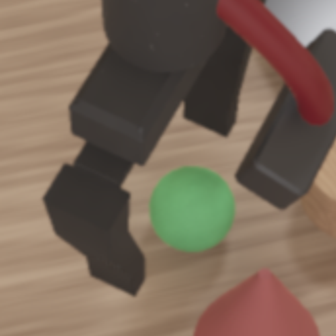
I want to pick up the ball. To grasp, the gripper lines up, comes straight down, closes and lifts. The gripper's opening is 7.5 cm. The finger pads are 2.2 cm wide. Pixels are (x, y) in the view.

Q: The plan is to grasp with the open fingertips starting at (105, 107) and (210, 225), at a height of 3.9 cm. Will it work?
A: No
